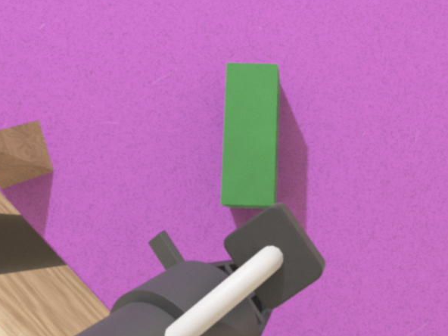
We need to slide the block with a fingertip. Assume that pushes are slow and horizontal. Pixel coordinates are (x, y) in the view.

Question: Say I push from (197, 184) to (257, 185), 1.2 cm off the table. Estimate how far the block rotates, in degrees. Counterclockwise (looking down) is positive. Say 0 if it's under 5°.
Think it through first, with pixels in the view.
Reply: In the view, it goes mostly right.
The center of mass is at (252, 138). Projected to the push's height, it's at (254, 142).
The push's line passes below the center of mass.
Pushing right, below the center of mass, turns it counterclockwise.
Answer: 26
